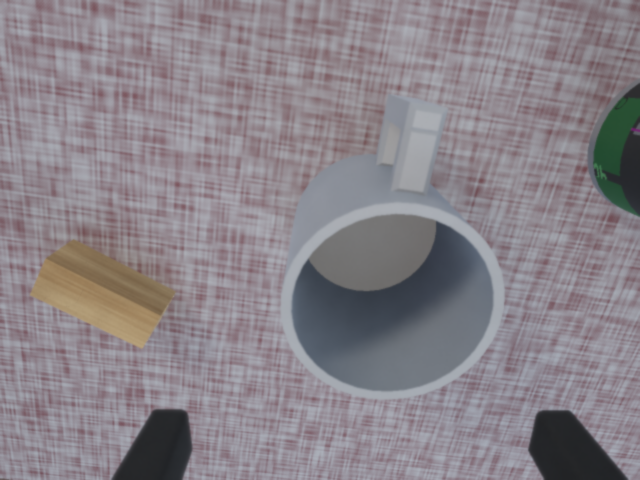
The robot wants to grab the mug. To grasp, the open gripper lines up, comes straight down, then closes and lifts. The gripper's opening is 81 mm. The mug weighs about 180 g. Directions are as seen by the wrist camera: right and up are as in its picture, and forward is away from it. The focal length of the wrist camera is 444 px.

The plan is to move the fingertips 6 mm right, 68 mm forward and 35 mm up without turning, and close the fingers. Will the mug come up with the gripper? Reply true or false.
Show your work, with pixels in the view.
Open fingertips: (256, 267) and (464, 267)
Their height above the table: 50 mm
Way in: a finger hits the mug at (503, 307).
Answer: false
